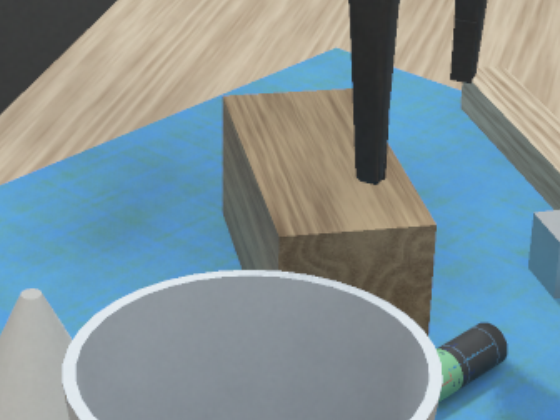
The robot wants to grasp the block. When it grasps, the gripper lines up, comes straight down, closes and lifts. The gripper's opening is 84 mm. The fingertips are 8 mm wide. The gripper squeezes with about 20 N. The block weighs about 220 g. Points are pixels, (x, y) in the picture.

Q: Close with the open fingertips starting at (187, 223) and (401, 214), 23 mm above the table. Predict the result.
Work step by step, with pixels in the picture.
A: Way in: clear.
The fingers overlap it by 30 mm from their tips.
Width at the pads: 55 mm
Once gripped, the pads press on it head-on.
Weight: about 220 g
Center of mass: (318, 217), 6 mm horizontally from the middle of where it's gripped
The pads can hold that.
Answer: It's held firmly, and lifts cleanly.
